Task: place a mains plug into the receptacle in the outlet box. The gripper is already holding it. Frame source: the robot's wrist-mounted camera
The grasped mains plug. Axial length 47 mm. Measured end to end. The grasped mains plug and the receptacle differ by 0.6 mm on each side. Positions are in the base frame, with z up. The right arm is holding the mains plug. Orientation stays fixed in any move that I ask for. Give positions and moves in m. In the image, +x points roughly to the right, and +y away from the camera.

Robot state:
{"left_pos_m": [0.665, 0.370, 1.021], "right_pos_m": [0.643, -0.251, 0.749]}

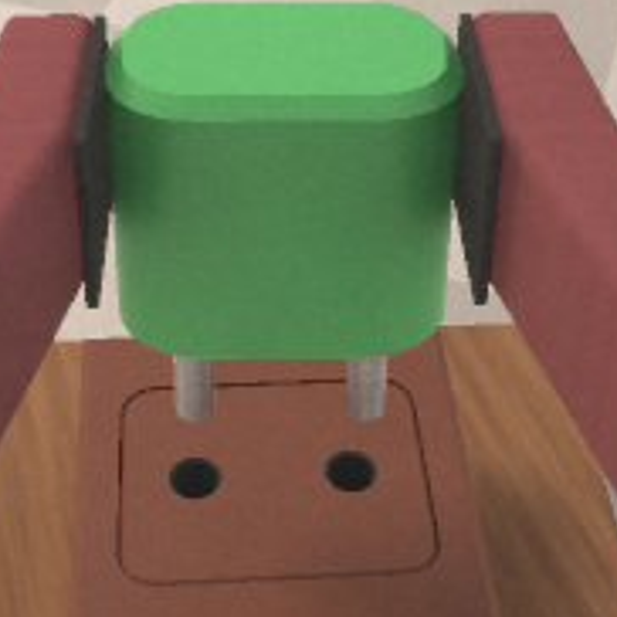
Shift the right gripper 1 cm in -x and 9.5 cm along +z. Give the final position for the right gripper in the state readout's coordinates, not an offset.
[0.633, -0.251, 0.844]
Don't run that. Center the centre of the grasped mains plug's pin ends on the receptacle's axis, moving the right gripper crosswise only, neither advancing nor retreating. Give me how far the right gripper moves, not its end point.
[0.000, 0.005, 0.000]
